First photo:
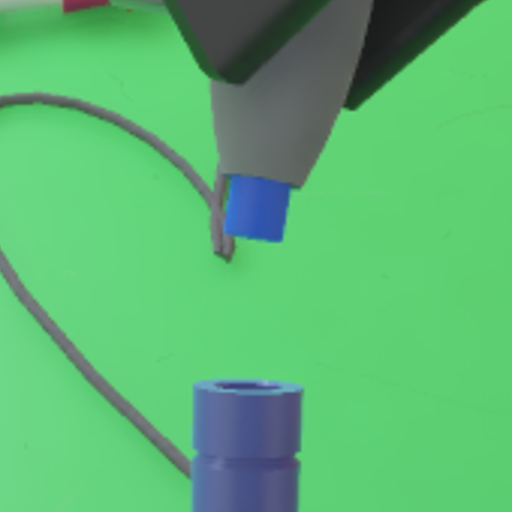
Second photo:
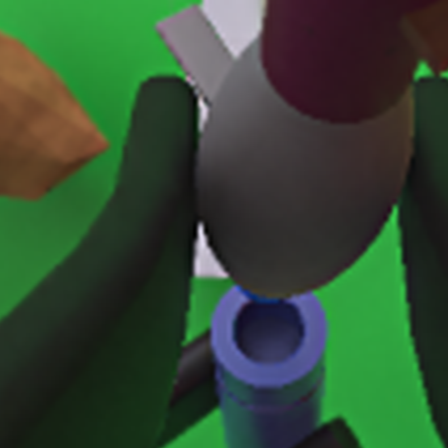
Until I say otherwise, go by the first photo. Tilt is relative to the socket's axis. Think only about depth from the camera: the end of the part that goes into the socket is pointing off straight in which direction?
Toward the camera
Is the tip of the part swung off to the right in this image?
No.
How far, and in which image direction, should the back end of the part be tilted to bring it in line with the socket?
8° to the left
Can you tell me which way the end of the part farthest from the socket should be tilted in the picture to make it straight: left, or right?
Left
